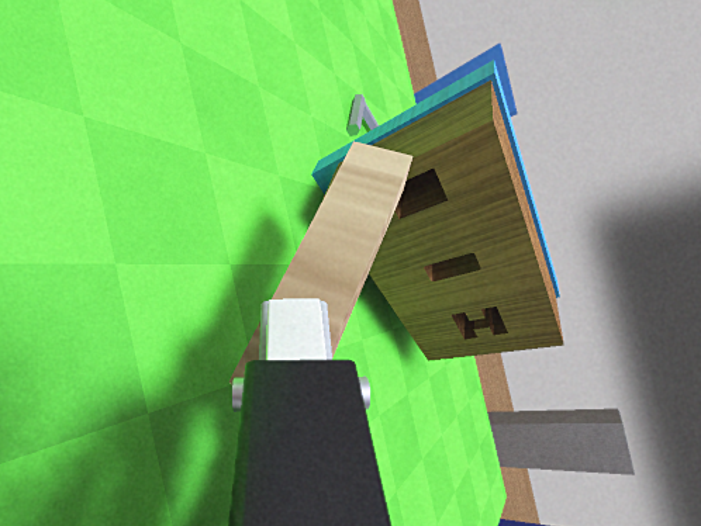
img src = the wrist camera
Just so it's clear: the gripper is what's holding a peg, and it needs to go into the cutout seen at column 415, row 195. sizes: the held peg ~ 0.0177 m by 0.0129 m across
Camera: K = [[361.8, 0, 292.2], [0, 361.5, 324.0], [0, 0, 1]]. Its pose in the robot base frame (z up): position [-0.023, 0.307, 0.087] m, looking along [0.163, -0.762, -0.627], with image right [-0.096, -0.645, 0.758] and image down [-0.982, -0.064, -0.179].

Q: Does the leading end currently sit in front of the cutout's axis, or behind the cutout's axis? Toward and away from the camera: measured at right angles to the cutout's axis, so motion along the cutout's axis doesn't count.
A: In front

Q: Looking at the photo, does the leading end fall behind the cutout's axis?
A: No

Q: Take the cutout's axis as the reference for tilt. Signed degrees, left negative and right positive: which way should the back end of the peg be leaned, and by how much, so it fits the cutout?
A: +7°

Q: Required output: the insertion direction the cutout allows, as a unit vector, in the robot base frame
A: [0.81, -0.58, 0.00]

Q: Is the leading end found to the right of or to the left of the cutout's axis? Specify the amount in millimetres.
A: 13 mm left

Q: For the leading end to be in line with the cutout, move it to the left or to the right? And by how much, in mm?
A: 13 mm right

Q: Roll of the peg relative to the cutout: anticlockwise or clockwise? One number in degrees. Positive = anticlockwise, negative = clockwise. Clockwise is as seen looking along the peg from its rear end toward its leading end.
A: -38

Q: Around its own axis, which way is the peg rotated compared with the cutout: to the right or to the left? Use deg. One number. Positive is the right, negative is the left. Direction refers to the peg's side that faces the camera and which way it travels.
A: 38

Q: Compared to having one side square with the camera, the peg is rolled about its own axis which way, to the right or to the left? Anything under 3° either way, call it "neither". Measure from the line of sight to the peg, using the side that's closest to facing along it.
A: Left

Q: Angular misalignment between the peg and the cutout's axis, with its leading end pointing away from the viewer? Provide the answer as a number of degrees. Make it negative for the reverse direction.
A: -13

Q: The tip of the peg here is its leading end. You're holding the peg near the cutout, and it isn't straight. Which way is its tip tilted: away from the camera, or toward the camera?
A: toward

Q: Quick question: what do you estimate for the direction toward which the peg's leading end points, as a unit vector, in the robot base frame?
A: [0.85, -0.47, 0.24]
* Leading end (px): x=379, y=166
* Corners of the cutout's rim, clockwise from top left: x=383, y=190, x=433, y=167, x=448, y=200, x=399, y=219
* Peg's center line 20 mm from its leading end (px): x=356, y=215
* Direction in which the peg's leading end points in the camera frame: [0.41, -0.85, 0.35]
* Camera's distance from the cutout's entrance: 14.4 cm
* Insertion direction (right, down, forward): [0.30, -0.76, 0.58]
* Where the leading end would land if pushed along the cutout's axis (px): x=386, y=143
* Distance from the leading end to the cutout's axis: 22 mm
